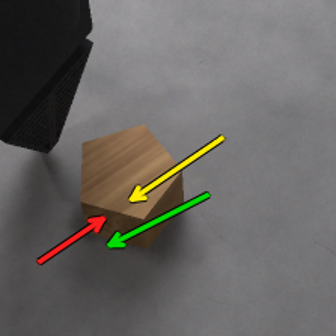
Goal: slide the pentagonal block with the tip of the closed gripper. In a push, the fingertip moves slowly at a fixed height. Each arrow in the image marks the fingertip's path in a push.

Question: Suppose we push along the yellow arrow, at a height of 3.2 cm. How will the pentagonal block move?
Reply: It slides, and turns clockwise by about 35° (seen from above).
